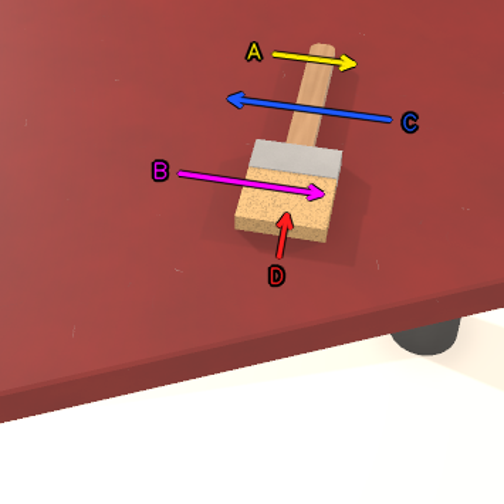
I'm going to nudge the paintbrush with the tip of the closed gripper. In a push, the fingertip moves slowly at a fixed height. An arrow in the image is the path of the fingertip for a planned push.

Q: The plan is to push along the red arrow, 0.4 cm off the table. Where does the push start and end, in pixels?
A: From (279, 256) to (286, 215)

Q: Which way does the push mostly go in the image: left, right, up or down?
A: up

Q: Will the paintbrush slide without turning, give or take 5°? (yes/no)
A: yes
